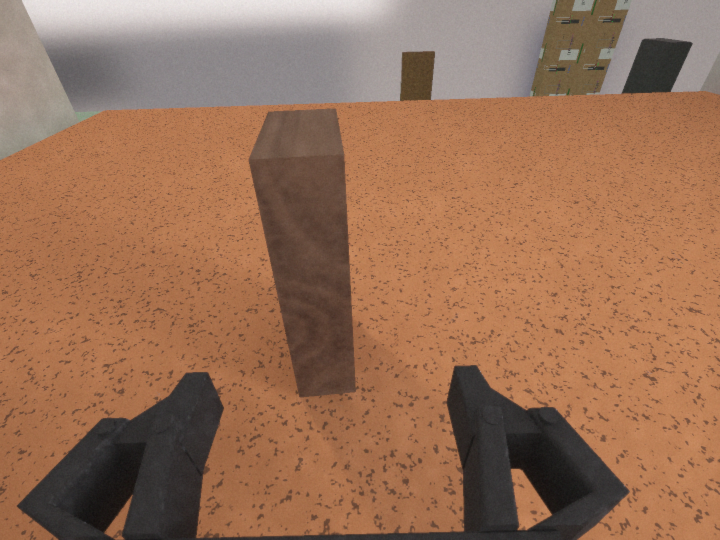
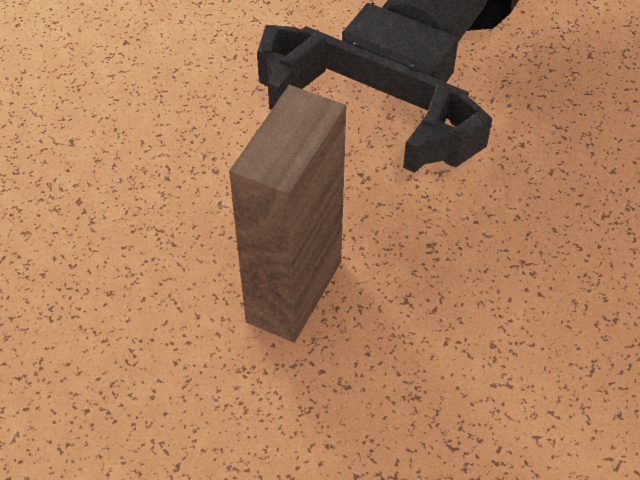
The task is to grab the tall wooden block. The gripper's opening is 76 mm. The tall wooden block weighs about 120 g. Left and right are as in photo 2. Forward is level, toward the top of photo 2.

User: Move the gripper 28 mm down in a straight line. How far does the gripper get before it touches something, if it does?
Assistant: All the way
